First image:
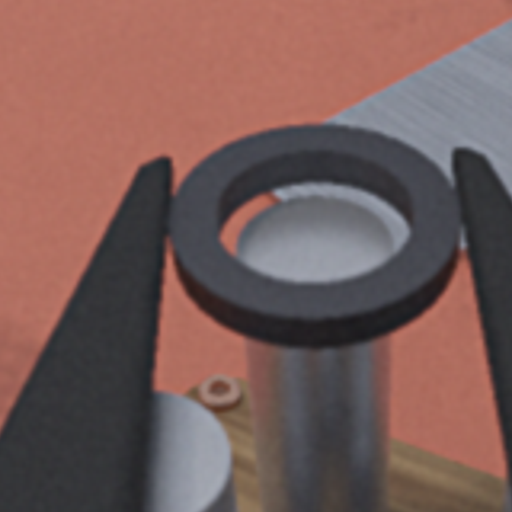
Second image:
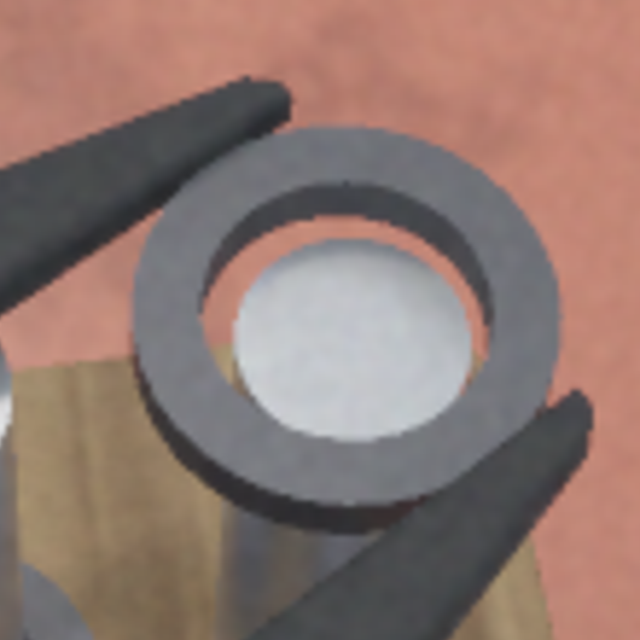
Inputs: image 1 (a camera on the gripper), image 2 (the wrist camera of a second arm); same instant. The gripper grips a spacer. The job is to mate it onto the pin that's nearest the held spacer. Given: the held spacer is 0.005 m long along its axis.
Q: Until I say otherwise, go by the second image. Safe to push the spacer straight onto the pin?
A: Yes. It's lined up and straight, so slide it straight on.
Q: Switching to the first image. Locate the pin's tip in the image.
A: (314, 247)
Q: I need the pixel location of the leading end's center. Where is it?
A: (315, 246)
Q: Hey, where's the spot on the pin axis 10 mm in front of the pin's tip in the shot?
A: (312, 176)
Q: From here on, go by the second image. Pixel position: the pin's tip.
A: (353, 339)
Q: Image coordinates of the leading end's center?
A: (343, 341)
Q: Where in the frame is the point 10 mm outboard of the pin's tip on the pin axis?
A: (363, 268)
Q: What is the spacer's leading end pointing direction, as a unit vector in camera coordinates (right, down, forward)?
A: [-0.06, 0.59, 0.80]
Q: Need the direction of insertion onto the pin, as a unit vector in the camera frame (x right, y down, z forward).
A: [-0.07, 0.59, 0.80]
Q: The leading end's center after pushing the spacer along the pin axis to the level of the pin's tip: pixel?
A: (342, 349)
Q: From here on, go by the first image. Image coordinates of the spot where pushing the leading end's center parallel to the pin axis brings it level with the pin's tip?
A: (316, 254)
